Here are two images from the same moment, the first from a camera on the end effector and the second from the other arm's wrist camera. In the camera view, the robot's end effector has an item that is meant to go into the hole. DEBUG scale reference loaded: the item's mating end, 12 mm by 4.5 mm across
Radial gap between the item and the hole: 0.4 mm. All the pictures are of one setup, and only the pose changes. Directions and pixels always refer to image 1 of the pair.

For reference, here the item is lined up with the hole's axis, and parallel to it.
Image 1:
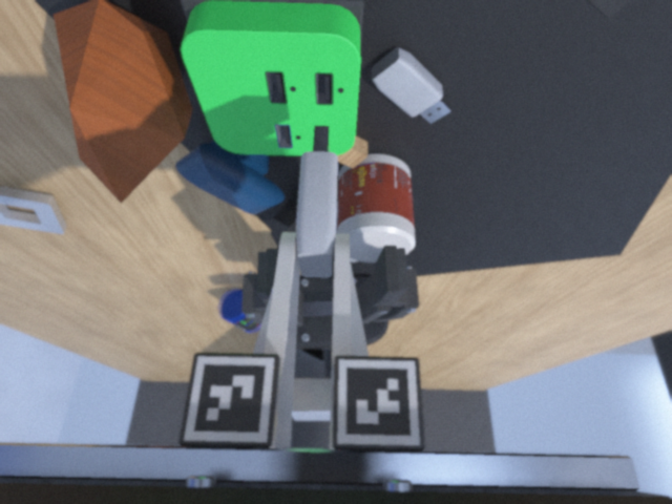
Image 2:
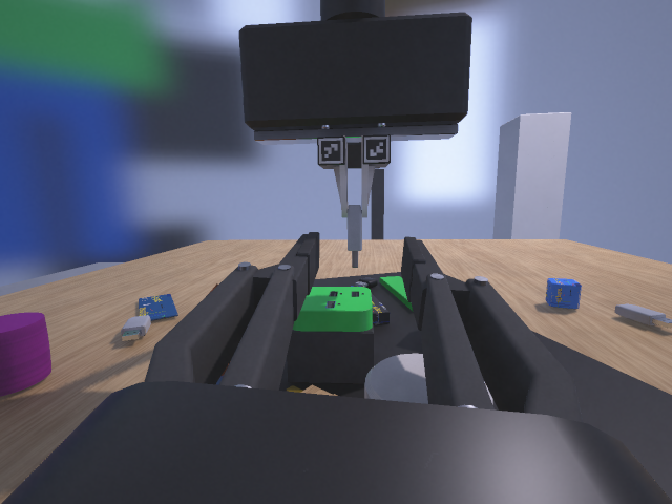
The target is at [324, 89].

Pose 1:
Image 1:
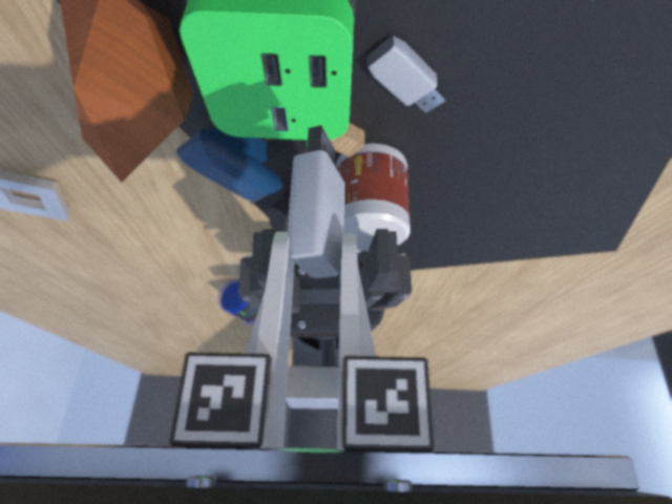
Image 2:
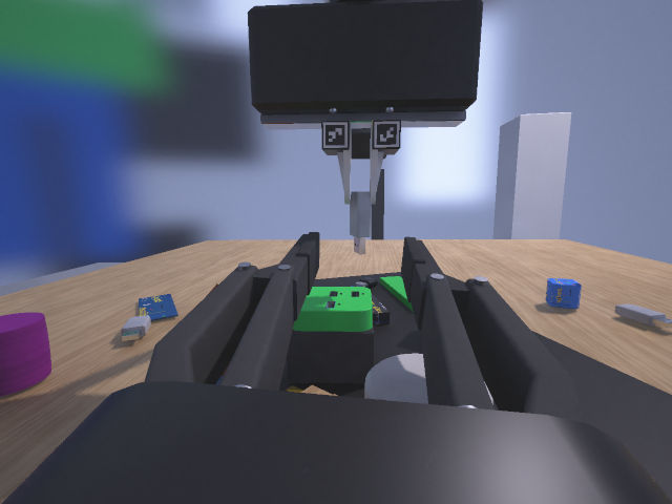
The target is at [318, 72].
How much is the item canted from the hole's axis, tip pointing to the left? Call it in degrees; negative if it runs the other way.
1.1

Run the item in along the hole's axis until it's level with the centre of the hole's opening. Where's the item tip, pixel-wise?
[327, 70]

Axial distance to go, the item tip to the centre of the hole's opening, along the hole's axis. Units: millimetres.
29.7 mm

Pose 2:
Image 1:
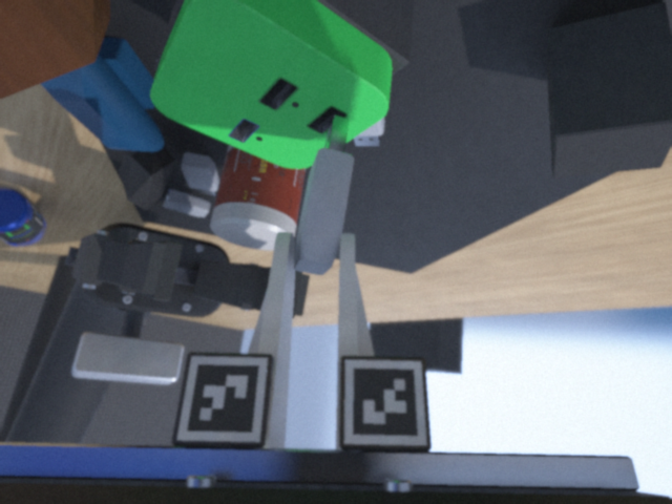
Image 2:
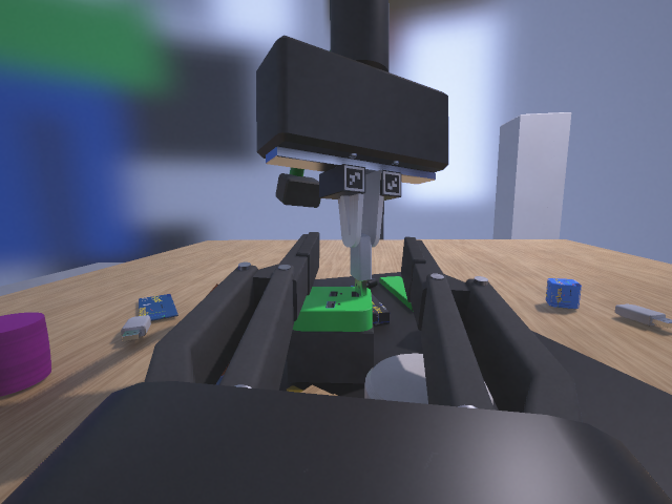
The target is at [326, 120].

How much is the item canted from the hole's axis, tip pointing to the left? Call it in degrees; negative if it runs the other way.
-2.0

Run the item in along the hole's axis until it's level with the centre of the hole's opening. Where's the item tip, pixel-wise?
[337, 126]

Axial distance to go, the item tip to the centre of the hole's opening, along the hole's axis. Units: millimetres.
0.5 mm

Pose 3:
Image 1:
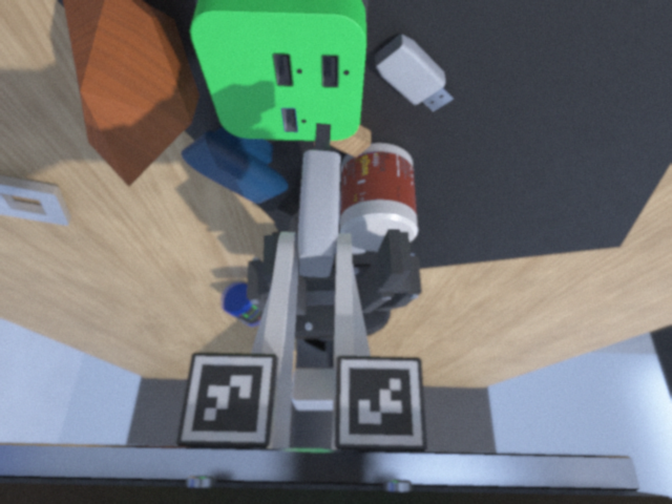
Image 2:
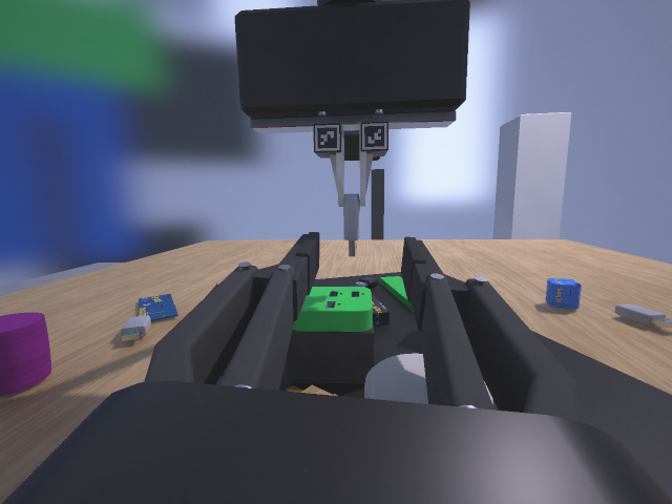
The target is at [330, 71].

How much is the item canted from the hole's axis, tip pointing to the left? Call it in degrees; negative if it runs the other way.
0.0

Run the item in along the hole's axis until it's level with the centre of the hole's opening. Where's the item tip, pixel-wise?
[325, 70]

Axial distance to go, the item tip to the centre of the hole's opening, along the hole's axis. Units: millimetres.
28.3 mm

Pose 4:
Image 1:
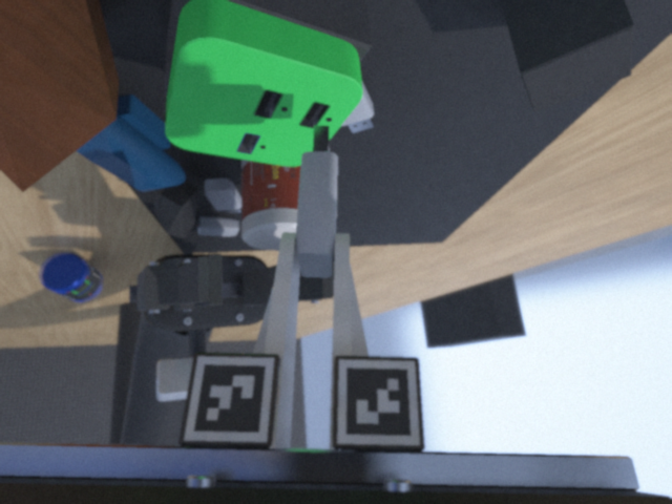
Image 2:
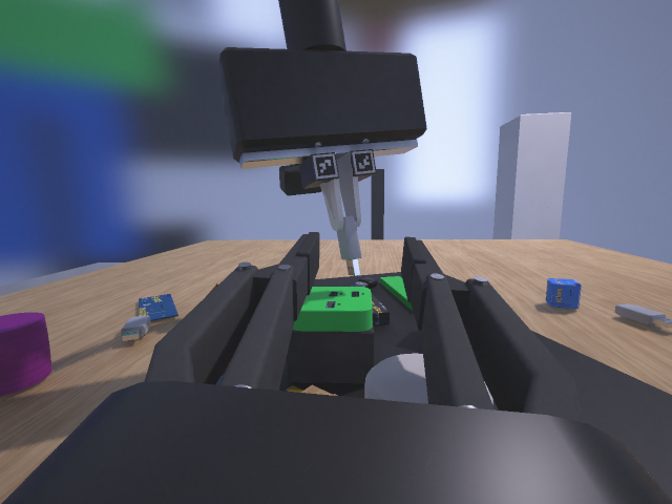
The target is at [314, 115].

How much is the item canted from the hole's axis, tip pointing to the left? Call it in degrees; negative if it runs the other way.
-5.9

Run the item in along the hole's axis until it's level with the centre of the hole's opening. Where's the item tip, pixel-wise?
[319, 104]

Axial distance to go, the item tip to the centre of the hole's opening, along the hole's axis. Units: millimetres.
12.6 mm

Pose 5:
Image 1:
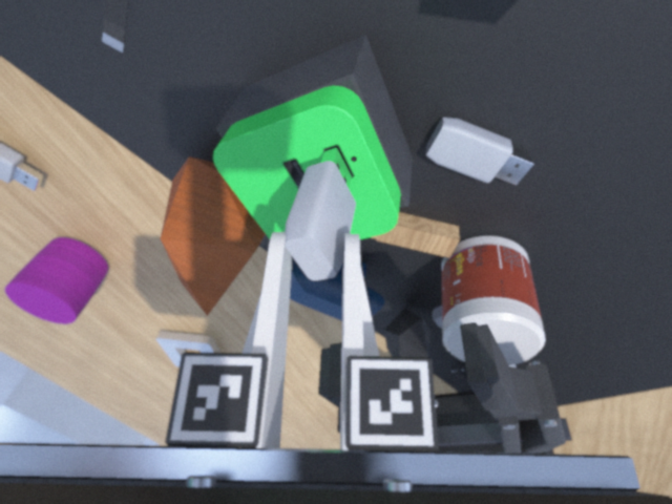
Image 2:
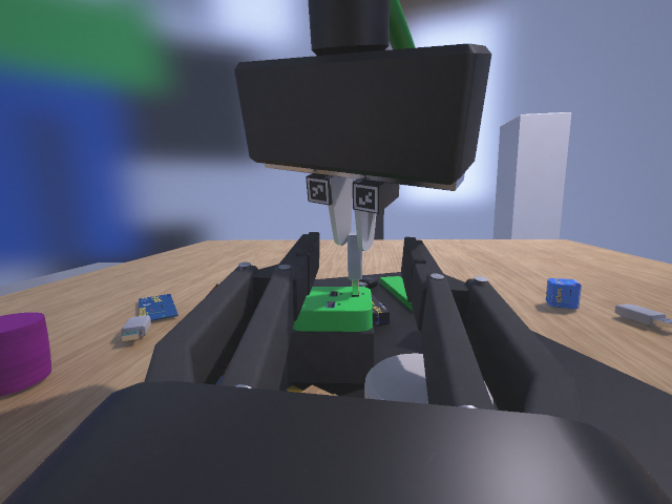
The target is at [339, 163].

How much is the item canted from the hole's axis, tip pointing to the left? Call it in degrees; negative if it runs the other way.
0.1

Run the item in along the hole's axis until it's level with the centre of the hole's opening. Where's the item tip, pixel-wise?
[338, 163]

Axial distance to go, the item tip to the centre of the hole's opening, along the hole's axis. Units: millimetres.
0.9 mm
